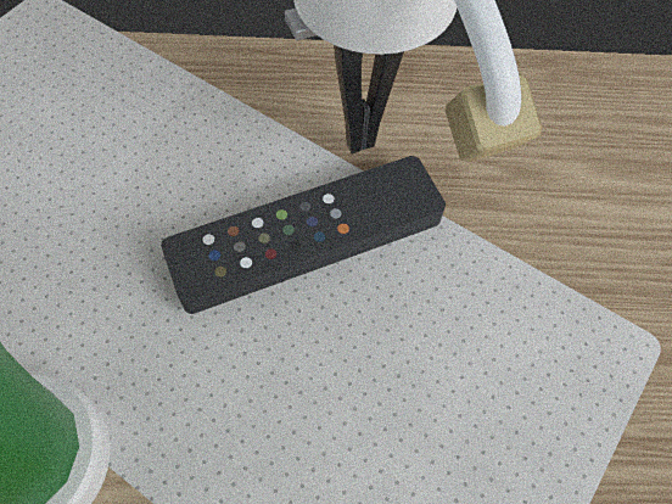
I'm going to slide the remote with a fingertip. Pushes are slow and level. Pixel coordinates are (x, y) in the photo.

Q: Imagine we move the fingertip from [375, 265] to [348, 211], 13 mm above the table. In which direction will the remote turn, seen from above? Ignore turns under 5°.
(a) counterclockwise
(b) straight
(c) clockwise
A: a
